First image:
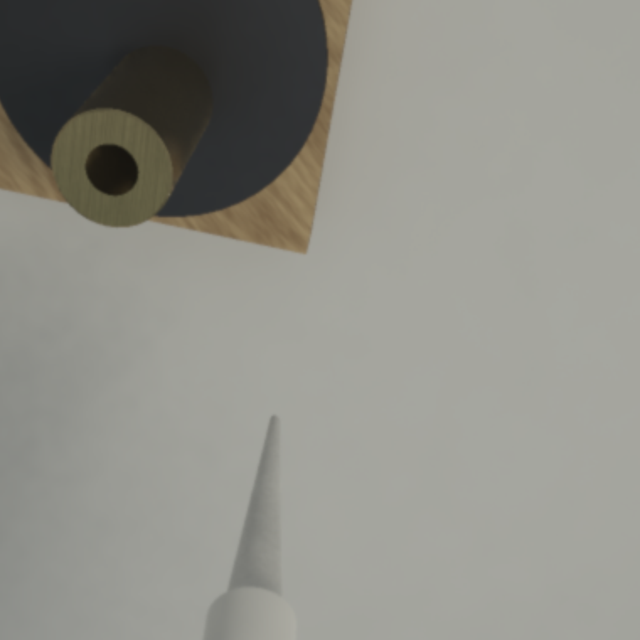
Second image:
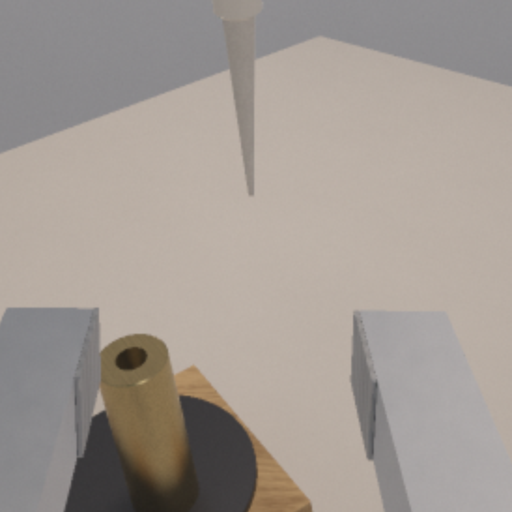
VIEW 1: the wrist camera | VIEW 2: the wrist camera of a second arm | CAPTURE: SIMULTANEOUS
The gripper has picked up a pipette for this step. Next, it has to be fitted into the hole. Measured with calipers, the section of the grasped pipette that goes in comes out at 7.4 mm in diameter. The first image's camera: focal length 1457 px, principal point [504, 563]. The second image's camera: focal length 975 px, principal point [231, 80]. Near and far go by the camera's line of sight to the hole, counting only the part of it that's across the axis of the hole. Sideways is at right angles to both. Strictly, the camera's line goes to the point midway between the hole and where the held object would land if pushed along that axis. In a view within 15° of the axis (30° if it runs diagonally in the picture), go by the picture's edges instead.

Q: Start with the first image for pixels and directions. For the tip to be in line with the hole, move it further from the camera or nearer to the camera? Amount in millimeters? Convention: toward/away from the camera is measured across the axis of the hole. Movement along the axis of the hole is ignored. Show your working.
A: The first image: tip at [275, 419], hole at [111, 170]
The second image: tip at [251, 194], hole at [131, 358]
Let g be the gap along the axis, d the offset away from the first image's camera, and s the offset to the right in the first image
s ≈ 37.7 mm
In the first image it looks 15.9 mm out along the axis: 0.34 g + 0.92 d - 0.2 s = 15.9
In the second image it looks 29.1 mm out along the axis: 0.76 g - 0.65 d + 0.02 s = 29.1
Solving: g = 44.9 mm, d = 8.9 mm
Answer: 8.9 mm nearer
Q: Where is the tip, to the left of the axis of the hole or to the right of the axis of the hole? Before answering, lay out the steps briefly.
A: Tip at [275, 419], hole at [111, 170]
Gap along the axis ≈ 45.0 mm
Pushed straight in, it lands at [299, 311]
Its miss has a component of 227.7 px to the right
Scale that way ≈ 6.04 px/mm
Offset = 227.7 / 6.04 = 37.7 mm
Answer: right
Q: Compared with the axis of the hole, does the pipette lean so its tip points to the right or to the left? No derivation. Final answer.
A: left
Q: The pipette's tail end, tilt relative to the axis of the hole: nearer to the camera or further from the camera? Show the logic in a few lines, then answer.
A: Tip at [275, 419]
50 mm back along its center line: [251, 623]
If it were straight, that would be at [235, 596]
The difference has a component of 20.5 px further from the camera
At about 7.01 px/mm, that's 20.5 / 7.01 = 2.9 mm
Its tail end leans asin(2.9 / 50) = 3° that way, so its tip points nearer to the camera
Answer: further
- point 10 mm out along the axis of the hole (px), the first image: [100, 187]
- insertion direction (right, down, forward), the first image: [-0.04, -0.51, 0.86]
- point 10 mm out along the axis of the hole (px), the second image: [123, 329]
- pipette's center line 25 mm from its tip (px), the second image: [244, 106]
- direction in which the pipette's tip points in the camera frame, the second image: [0.07, 0.88, 0.48]
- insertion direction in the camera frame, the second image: [0.15, 0.88, 0.44]
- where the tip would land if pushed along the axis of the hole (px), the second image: [274, 336]
